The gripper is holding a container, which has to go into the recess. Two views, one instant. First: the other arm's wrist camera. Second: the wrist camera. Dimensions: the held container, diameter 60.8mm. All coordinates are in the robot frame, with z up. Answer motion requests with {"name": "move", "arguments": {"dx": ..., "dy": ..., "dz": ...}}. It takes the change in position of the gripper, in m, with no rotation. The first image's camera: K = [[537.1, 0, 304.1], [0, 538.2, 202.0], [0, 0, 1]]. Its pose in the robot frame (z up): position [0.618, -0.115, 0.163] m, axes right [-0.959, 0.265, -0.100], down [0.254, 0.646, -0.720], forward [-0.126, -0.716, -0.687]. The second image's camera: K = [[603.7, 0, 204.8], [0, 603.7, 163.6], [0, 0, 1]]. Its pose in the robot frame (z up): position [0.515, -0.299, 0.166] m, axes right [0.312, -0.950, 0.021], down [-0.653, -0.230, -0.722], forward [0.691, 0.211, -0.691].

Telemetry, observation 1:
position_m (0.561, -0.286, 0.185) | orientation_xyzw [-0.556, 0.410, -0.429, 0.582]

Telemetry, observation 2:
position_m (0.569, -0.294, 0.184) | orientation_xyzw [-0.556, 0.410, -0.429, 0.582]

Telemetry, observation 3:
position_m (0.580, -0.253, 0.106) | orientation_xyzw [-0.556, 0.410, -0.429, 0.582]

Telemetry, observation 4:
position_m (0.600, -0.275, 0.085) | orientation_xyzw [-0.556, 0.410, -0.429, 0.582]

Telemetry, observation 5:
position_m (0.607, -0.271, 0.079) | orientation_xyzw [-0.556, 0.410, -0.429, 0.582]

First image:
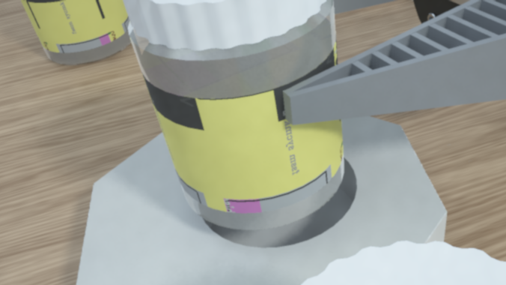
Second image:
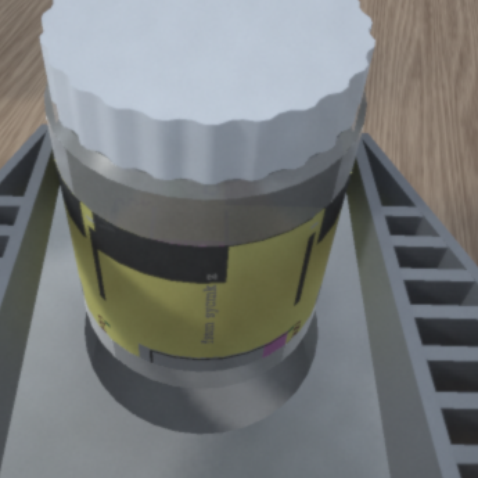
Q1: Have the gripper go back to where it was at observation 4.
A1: {"name": "move", "arguments": {"dx": -0.007, "dy": -0.004, "dz": 0.006}}

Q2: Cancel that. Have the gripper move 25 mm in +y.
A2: {"name": "move", "arguments": {"dx": 0.000, "dy": 0.025, "dz": 0.000}}
